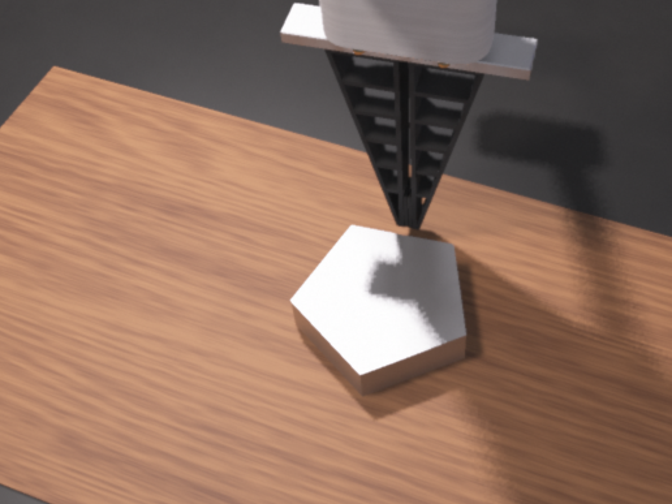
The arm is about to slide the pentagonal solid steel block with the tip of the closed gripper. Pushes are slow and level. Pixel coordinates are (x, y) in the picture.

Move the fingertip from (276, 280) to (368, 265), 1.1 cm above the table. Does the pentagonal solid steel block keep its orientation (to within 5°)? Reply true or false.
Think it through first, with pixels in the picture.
In the picture, it goes mostly right.
The center of mass is at (385, 305).
The push's line passes above the center of mass.
Pushing right, above the center of mass, turns it clockwise.
Answer: false
